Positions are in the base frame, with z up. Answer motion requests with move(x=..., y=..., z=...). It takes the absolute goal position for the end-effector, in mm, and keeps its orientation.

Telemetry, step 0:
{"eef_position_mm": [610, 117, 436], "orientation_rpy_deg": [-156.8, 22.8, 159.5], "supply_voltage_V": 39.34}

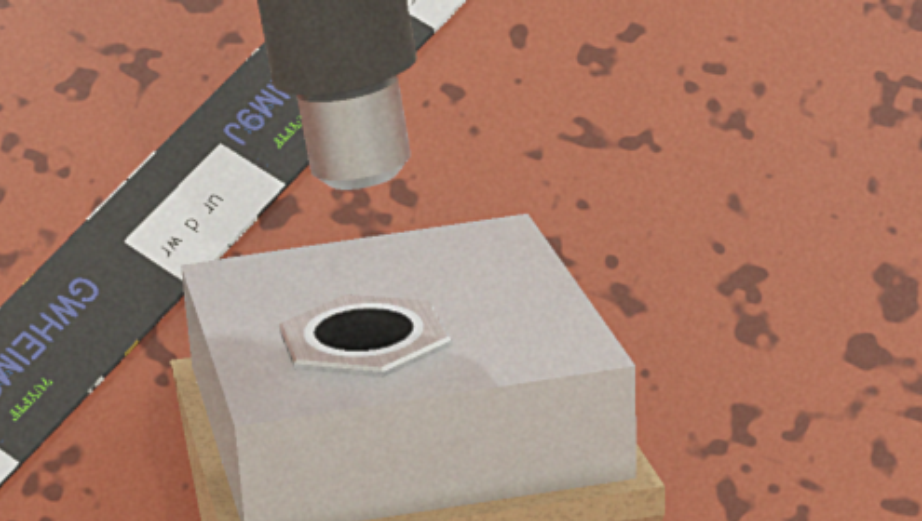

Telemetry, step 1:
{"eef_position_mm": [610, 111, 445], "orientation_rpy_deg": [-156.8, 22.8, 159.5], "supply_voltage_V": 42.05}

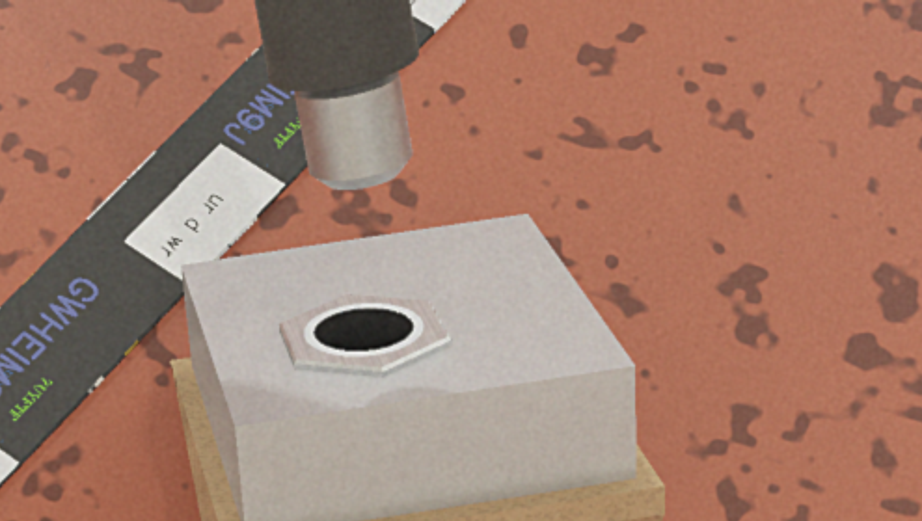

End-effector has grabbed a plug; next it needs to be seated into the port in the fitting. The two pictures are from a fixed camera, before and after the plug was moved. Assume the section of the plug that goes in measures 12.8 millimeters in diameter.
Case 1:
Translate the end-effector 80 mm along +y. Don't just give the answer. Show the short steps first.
Now at [610, 111, 445]
Move by [0, 80, 0]
x: 610 + 0 = 610
y: 111 + 80 = 191
z: 445 + 0 = 445
Final answer: move(x=610, y=191, z=445)
